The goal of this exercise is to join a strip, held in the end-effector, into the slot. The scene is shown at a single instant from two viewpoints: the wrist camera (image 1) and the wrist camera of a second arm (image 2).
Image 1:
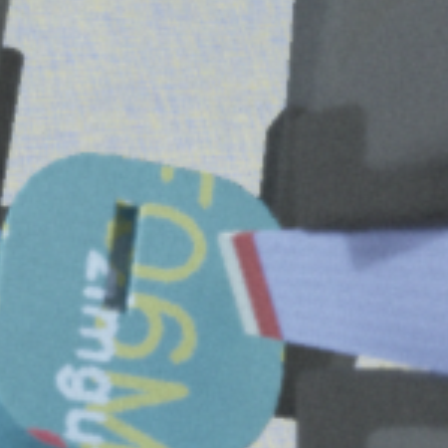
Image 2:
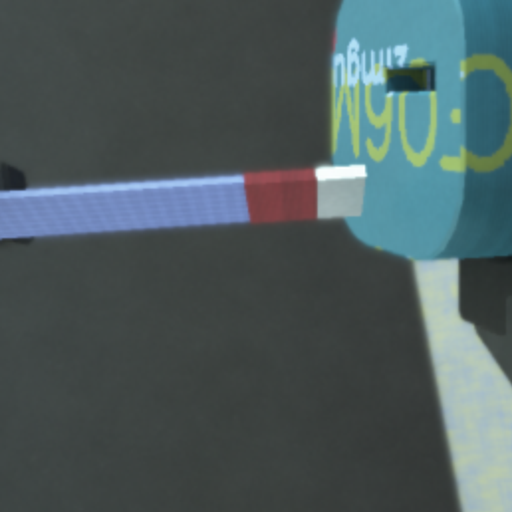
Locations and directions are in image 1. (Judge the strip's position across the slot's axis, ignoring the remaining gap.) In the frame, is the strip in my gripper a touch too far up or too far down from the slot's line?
down
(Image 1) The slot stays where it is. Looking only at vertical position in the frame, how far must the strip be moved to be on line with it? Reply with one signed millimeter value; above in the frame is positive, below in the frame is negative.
+2.9 mm
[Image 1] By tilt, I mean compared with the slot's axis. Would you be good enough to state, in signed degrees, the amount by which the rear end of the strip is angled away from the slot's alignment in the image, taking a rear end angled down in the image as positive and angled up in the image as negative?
+19°
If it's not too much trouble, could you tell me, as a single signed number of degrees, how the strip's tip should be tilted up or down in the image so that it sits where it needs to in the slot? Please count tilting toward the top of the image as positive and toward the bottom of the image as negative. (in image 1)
-19°
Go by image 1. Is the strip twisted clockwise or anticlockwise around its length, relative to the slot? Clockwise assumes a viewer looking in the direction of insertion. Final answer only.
Anticlockwise
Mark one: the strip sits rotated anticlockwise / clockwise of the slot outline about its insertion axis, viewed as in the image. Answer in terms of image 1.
anticlockwise
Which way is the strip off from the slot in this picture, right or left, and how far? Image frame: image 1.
Right, 9.4 mm
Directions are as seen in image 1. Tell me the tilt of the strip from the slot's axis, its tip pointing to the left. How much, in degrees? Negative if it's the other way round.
+1
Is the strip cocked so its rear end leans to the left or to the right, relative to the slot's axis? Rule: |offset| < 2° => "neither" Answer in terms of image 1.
neither
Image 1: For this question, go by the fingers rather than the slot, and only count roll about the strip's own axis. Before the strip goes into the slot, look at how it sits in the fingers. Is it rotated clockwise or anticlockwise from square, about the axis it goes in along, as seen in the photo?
It's rotated anticlockwise from square.
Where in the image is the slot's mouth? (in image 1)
[122, 256]
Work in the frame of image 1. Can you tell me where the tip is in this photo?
[236, 282]
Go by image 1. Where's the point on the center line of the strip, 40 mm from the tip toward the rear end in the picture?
[426, 300]
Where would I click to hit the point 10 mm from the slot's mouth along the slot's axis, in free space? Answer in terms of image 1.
[147, 218]
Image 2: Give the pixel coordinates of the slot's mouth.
[407, 79]
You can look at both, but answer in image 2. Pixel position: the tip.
[362, 191]
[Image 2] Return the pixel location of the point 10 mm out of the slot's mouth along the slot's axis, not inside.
[297, 78]
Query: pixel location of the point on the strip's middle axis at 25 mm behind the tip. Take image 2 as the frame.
[69, 211]
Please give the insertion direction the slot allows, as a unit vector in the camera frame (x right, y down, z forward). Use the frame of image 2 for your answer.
[0.92, 0.00, 0.38]
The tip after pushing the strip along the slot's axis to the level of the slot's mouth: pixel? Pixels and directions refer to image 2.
[398, 190]
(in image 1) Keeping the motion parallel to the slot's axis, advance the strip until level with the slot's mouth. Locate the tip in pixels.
[226, 294]
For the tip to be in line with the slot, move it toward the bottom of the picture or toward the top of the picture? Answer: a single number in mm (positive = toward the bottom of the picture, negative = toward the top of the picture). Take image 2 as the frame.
-9.6
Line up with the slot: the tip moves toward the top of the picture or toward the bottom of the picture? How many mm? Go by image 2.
Up, 9.6 mm
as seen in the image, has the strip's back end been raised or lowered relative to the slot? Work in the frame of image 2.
it's been lowered.
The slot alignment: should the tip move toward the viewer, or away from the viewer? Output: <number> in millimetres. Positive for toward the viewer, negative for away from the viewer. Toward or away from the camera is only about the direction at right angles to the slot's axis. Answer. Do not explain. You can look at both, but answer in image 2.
+2.1
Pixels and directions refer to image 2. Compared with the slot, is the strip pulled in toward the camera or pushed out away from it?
Pushed out
